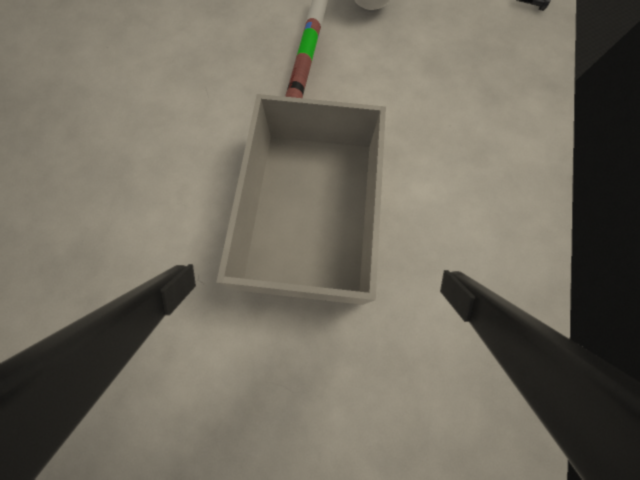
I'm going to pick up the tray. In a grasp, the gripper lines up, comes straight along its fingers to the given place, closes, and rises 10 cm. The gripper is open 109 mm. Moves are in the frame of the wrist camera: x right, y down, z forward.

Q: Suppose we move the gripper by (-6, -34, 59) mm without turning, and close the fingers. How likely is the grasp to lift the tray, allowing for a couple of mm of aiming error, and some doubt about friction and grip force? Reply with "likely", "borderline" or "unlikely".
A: unlikely

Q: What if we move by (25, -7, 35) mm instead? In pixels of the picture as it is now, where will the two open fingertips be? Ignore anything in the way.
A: (266, 255) and (458, 259)

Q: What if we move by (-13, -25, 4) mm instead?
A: (169, 219) and (408, 224)

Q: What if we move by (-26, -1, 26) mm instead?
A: (169, 267) and (372, 271)

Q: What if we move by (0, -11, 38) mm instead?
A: (224, 247) and (412, 251)

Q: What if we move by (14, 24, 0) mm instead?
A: (225, 330) and (472, 335)

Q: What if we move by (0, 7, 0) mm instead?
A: (195, 291) and (441, 296)

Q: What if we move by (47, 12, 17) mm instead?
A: (303, 294) and (520, 299)

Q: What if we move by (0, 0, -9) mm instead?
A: (184, 278) and (451, 283)
